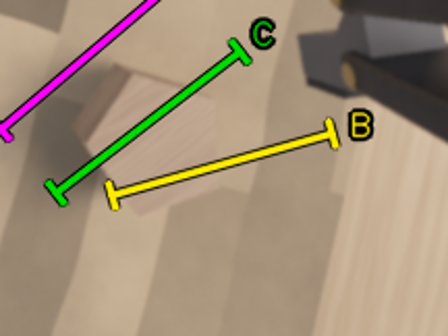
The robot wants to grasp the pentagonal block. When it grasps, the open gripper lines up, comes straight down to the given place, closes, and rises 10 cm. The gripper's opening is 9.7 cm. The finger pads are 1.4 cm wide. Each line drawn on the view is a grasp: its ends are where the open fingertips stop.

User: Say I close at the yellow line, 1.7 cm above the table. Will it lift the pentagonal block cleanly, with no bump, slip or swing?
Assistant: No
